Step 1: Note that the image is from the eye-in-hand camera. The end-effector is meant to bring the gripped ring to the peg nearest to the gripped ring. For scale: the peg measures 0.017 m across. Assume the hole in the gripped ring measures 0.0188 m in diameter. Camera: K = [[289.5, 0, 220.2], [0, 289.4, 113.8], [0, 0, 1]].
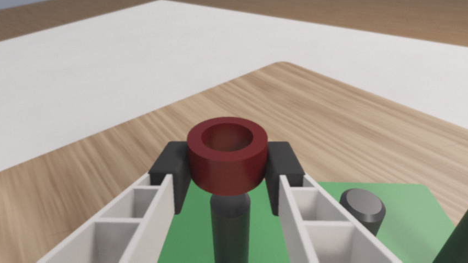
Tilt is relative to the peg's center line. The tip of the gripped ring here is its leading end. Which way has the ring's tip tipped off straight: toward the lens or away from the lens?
Toward the lens, by 5°.
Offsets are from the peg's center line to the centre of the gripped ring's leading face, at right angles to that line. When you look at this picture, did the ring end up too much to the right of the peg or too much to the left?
left
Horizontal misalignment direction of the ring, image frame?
left
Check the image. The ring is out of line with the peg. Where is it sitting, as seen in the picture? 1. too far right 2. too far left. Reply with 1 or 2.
2
